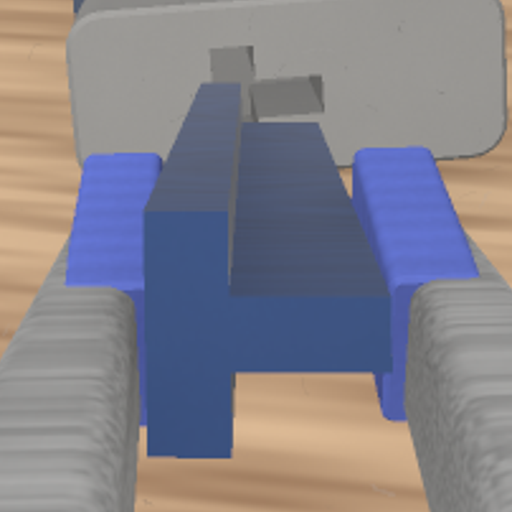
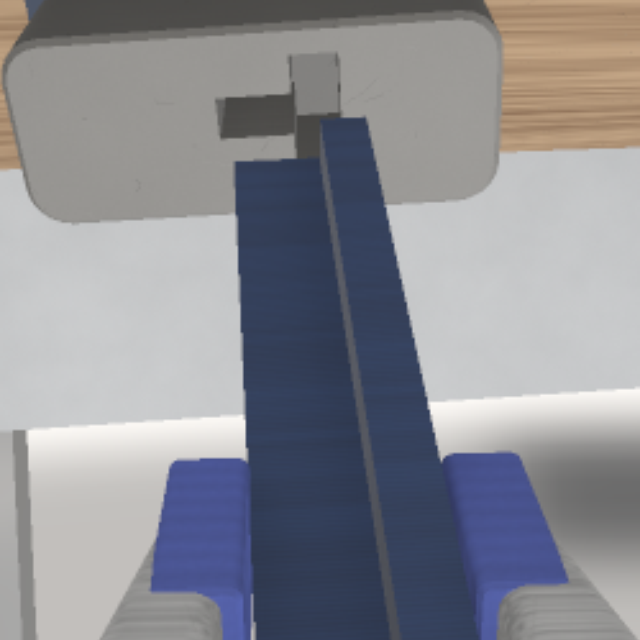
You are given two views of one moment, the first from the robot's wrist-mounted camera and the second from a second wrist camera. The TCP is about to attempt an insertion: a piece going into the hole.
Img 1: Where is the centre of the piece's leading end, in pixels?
(260, 140)

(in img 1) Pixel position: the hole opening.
(268, 98)

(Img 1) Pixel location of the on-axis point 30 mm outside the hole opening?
(284, 150)

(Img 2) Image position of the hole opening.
(279, 115)

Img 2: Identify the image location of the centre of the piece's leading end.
(299, 174)

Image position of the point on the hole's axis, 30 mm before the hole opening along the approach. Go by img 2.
(275, 198)

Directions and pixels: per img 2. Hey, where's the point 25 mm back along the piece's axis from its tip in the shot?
(312, 285)

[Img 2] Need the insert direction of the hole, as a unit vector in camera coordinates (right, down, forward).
[0.01, -0.54, 0.84]

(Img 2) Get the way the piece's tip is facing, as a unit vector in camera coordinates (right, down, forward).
[-0.07, -0.67, 0.74]

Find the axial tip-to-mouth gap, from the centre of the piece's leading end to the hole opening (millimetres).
23

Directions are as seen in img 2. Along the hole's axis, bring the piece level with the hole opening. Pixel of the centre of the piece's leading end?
(299, 112)

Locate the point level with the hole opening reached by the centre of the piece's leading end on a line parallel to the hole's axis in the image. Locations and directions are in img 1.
(250, 100)

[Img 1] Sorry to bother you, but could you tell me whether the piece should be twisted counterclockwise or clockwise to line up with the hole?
Counterclockwise

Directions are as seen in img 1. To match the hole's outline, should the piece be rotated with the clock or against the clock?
against

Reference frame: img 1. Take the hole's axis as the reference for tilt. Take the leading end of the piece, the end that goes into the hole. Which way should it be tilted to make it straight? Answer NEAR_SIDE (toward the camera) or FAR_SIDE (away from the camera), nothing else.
NEAR_SIDE

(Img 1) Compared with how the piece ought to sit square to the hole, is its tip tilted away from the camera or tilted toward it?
Away from the camera

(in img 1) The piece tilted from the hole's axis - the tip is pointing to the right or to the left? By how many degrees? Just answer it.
2° right

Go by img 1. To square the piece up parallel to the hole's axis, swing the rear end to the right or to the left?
Right

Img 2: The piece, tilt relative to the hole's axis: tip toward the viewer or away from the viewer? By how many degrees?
9° toward

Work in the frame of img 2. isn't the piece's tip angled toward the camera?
yes
